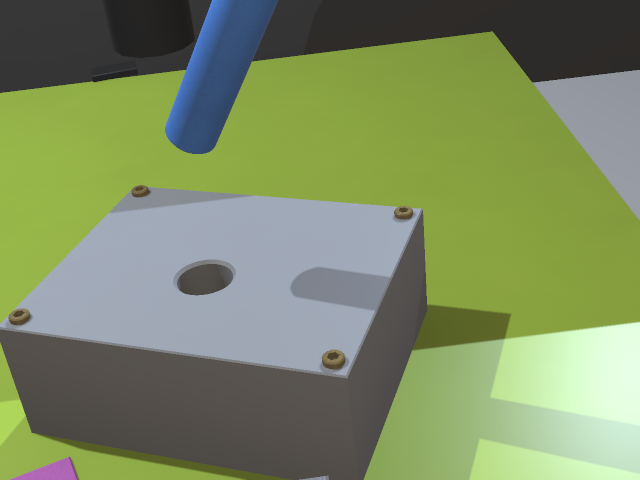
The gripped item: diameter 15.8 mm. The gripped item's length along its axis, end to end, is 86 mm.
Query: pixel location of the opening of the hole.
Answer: (204, 276)

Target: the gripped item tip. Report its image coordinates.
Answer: (189, 138)

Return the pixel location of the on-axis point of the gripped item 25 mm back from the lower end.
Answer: (214, 75)

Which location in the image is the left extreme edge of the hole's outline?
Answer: (176, 282)

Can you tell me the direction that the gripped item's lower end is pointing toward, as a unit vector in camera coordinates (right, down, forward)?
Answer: [-0.38, 0.64, 0.67]

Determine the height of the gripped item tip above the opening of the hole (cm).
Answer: 4.78 cm

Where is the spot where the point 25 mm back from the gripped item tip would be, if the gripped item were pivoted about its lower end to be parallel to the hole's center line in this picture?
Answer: (174, 58)

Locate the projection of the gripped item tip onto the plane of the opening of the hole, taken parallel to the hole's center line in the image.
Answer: (214, 271)

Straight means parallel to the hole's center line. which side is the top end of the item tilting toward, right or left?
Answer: right

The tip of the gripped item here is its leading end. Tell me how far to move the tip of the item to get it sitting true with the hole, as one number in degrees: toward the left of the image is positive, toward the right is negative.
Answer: -23.8°

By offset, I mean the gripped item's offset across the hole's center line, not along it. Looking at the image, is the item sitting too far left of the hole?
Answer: No

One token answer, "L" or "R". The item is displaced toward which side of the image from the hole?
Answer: R

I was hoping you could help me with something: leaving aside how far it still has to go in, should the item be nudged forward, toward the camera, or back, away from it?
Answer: forward

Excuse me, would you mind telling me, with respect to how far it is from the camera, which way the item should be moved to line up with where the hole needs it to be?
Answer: Nearer the camera

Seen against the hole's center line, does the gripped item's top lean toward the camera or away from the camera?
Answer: toward
